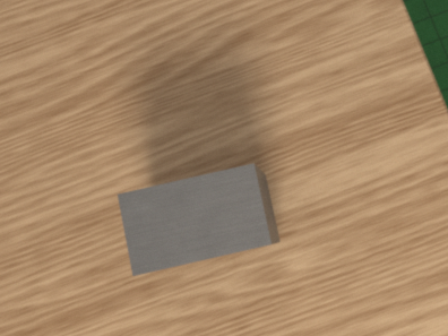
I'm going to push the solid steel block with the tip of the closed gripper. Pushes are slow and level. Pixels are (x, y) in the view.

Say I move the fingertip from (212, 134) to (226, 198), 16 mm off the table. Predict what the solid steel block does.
It slides, and turns clockwise by about 20° (seen from above).
